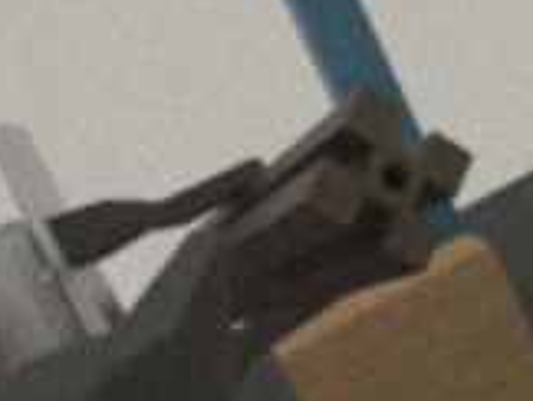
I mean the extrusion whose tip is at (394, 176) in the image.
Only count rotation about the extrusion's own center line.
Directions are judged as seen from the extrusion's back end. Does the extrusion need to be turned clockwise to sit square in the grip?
no
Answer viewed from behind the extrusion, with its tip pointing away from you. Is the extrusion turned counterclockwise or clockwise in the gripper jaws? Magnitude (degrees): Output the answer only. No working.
clockwise, 32 degrees
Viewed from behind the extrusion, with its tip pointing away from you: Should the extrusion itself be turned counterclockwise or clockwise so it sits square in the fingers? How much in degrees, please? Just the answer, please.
counterclockwise, 32 degrees
